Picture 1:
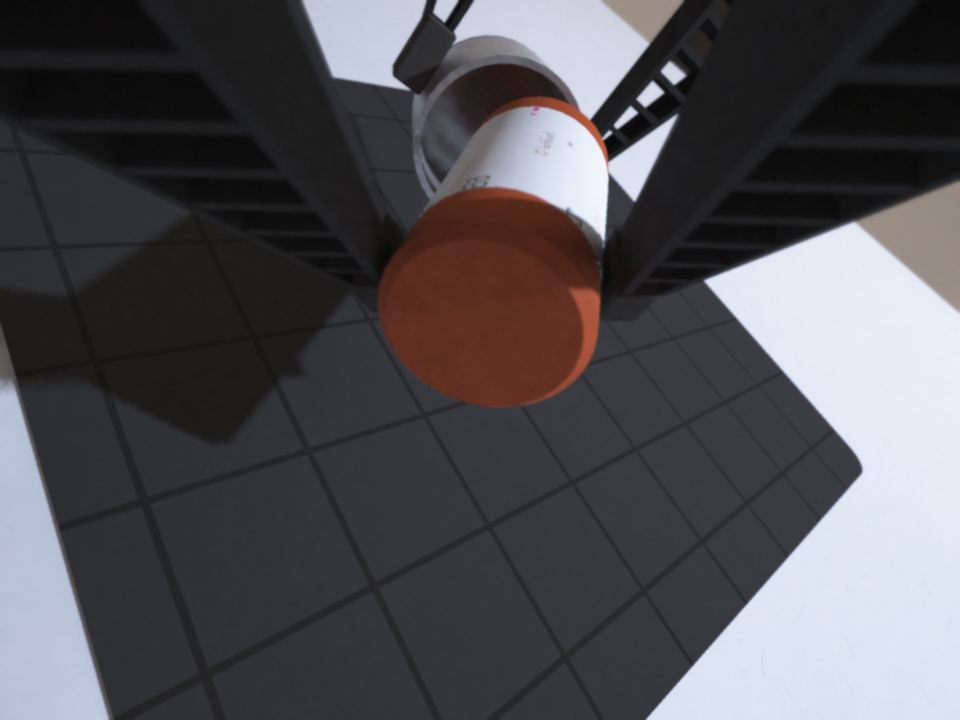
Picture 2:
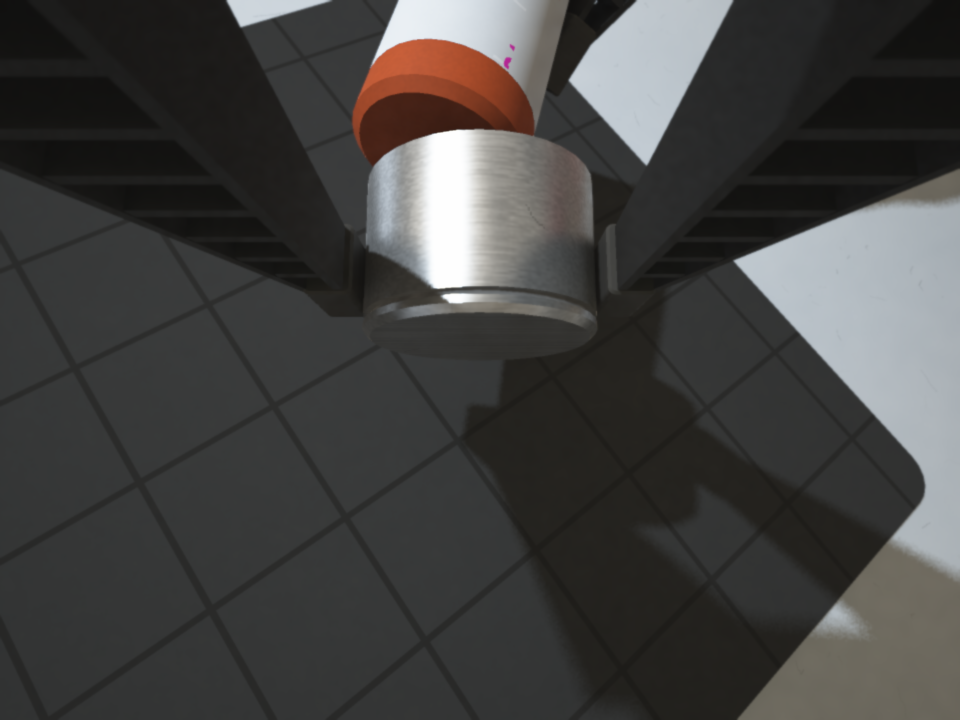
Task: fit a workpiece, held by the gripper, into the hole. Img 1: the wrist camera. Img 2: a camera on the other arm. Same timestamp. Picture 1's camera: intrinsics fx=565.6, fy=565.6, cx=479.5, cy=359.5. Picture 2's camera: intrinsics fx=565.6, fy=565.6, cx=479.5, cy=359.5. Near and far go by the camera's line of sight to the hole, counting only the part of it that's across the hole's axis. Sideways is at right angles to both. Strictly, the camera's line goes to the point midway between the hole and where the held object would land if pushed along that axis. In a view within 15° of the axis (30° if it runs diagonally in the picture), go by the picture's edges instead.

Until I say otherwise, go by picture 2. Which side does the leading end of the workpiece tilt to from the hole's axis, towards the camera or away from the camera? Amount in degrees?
towards, 11°

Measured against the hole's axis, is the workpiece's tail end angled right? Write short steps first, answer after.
Leading end at (436, 158)
30 mm back along its center line: (471, 51)
If it were straight, that would be at (438, 24)
The difference has a component of 33.7 px right
At about 4.74 px/mm, that's 33.7 / 4.74 = 7.1 mm
Its tail end leans asin(7.1 / 30) = 14° that way, so its leading end points left
Answer: yes

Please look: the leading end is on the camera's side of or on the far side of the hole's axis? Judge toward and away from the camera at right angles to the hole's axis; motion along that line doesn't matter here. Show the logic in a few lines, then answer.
Picture 2: leading end at (436, 158), hole at (479, 193)
Picture 1: leading end at (537, 169), hole at (500, 151)
Let g be the gap along the axis, d the offset away from picture 2's camera, and s the offset to the right in picture 2
s ≈ -8.7 mm
In picture 2 it looks 6.7 mm out along the axis: 0.89 g - 0.45 d - 0.02 s = 6.7
In picture 1 it looks 6.7 mm across the axis (right is positive): -0.86 d - 0.5 s = 6.7
Solving: g = 6.0 mm, d = -2.7 mm
Answer: camera's side

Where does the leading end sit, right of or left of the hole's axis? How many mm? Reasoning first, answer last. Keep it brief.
Leading end at (436, 158), hole at (479, 193)
Gap along the axis ≈ 6.0 mm
Pushed straight in, it lands at (435, 186)
Its miss has a component of 44.3 px left
Scale that way ≈ 5.06 px/mm
Offset = 44.3 / 5.06 = 8.8 mm
Answer: left, 8.8 mm
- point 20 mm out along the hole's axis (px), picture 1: (511, 179)
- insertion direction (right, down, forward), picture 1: [-0.11, -0.61, 0.79]
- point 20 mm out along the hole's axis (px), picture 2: (479, 103)
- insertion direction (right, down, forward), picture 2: [0.00, 0.98, -0.18]
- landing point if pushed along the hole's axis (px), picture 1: (532, 161)

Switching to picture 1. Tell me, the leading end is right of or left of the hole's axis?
right

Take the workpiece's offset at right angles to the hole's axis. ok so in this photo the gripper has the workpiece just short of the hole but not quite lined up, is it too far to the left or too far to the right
too far to the right
